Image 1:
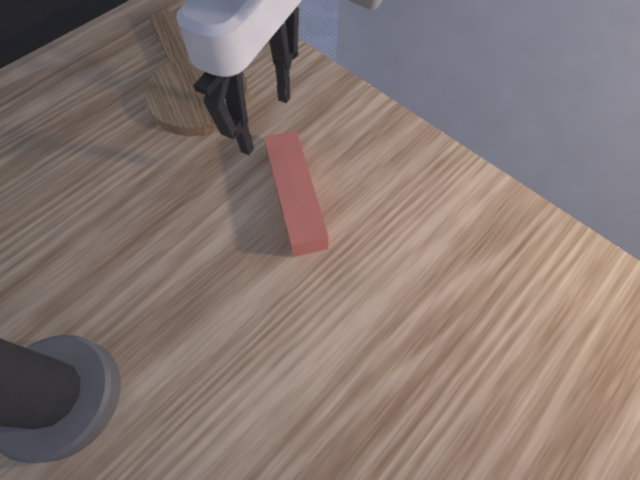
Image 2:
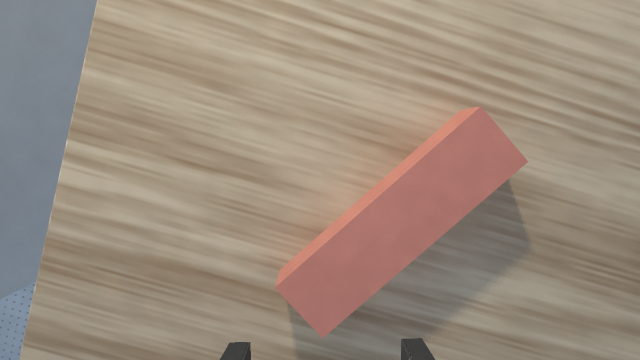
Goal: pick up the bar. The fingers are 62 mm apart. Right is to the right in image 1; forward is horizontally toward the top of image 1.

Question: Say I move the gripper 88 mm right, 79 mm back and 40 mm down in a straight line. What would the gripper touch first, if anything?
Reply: The bar
